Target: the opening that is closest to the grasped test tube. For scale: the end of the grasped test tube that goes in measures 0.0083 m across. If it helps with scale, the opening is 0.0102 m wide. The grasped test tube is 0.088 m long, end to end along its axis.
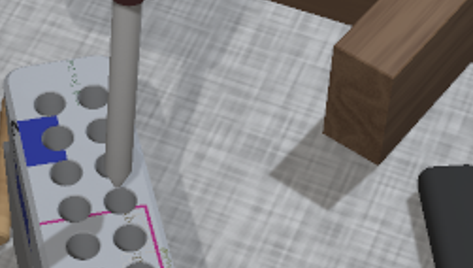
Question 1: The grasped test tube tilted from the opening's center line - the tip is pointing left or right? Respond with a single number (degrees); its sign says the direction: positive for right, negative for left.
-3
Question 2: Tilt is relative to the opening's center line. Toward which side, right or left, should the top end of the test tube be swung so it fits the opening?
left
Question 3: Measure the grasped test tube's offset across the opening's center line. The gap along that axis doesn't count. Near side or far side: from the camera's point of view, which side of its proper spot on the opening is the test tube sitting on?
Near side
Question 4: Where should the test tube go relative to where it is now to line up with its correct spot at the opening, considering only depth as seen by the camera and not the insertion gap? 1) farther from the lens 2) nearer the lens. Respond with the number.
1
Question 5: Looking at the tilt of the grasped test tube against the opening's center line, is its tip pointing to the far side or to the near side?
Near side
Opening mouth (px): (120, 200)
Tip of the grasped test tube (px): (117, 185)
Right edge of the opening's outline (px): (136, 200)
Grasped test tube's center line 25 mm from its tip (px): (120, 126)
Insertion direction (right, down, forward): [-0.02, 0.60, 0.80]
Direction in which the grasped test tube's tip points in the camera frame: [-0.07, 0.69, 0.72]
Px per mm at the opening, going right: 3.2
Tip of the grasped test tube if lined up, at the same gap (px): (119, 182)
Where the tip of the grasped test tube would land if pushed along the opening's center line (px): (117, 204)
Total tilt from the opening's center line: 7°
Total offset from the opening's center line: 1.5 mm
